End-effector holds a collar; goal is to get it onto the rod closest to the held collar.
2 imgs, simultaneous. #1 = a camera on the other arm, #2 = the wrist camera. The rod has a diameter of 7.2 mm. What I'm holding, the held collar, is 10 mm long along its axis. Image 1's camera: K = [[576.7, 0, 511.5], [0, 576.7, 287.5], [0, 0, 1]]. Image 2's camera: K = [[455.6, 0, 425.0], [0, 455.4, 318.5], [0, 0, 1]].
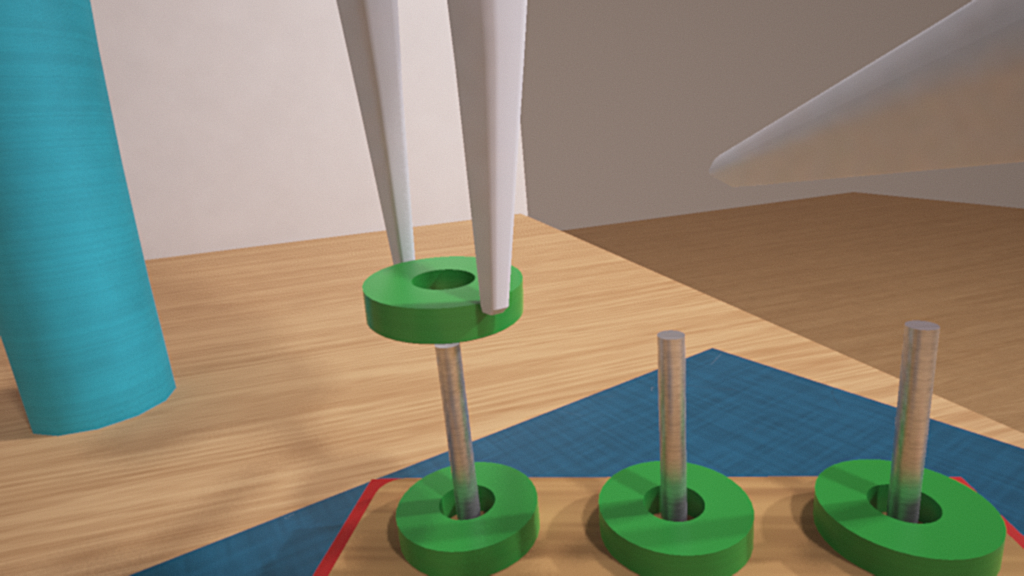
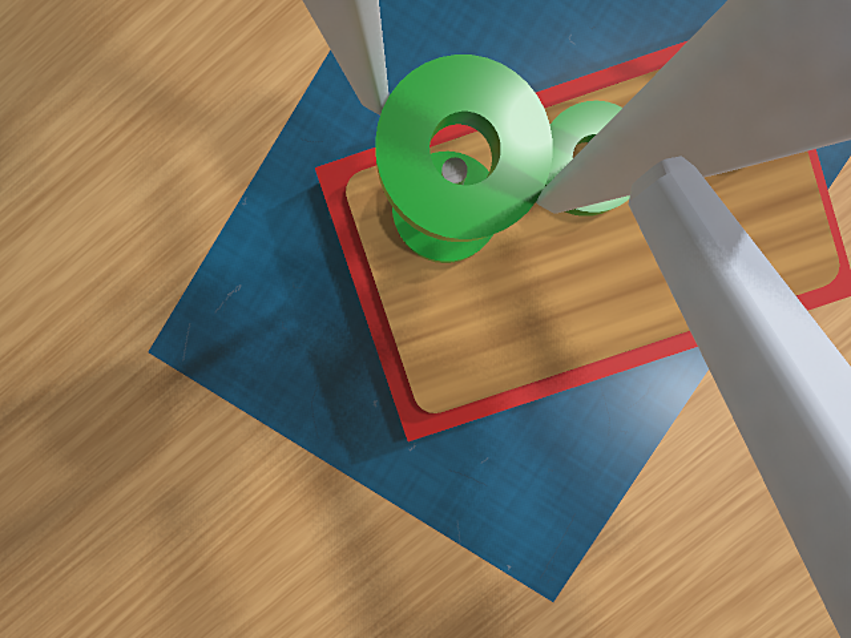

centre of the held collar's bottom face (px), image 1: (445, 311)
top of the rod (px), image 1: (447, 343)
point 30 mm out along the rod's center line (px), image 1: (434, 238)
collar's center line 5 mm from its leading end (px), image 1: (444, 294)
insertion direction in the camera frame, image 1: [0.09, 0.96, 0.26]
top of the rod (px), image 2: (454, 170)
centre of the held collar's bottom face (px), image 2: (459, 158)
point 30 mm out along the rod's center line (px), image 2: (463, 131)
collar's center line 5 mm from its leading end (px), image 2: (462, 153)
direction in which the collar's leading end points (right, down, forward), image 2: [-0.09, -0.09, 0.99]
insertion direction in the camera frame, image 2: [0.00, -0.05, 1.00]
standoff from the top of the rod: 9.3 mm
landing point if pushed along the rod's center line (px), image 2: (456, 168)
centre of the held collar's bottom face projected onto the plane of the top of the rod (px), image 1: (449, 343)
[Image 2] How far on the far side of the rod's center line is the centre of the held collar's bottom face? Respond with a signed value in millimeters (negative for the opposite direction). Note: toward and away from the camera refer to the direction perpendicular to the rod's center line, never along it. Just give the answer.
0.5
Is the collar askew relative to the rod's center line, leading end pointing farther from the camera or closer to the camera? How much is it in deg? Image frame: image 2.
1° farther
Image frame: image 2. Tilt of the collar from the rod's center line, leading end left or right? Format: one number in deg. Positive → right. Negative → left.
-6
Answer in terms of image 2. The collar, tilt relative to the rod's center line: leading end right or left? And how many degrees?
6° left
